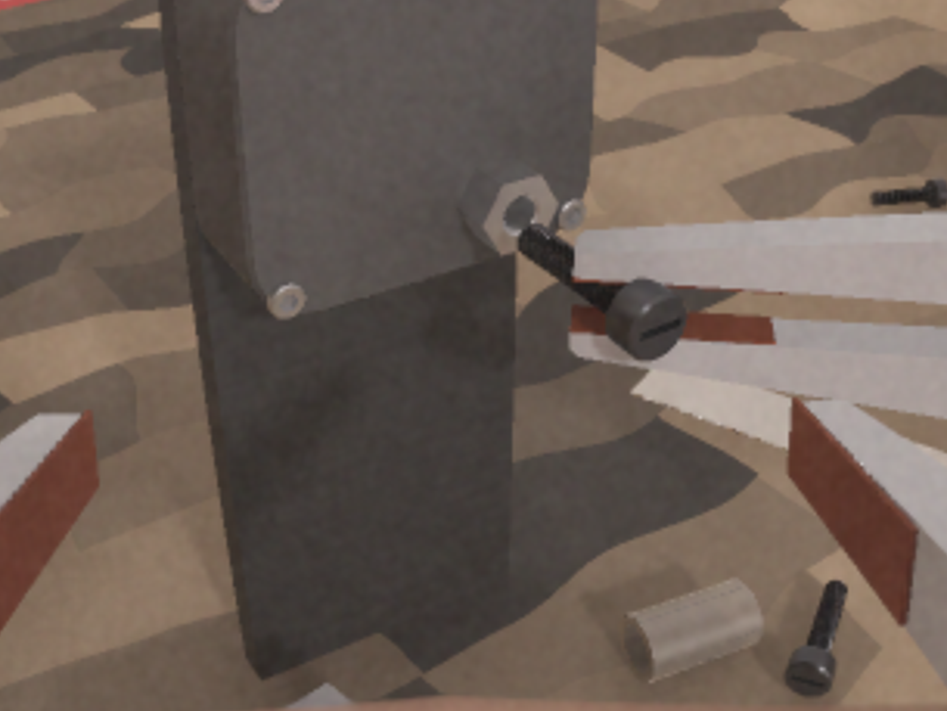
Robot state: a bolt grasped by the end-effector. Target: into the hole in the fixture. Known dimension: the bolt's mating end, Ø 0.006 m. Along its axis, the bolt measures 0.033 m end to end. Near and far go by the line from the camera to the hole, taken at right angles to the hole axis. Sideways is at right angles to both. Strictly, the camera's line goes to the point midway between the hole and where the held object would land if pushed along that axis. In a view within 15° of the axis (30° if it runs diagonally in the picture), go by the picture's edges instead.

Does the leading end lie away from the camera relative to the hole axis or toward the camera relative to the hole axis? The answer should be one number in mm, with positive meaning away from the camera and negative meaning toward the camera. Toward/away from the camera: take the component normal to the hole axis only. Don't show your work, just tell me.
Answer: -2.5
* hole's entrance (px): (521, 215)
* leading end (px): (530, 238)
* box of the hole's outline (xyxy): [505, 197, 537, 232]
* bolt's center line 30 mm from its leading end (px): (648, 320)
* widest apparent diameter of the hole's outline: 38 px
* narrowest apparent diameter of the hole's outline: 28 px
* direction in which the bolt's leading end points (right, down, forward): [-0.55, -0.44, 0.71]
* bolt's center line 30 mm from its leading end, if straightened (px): (645, 322)
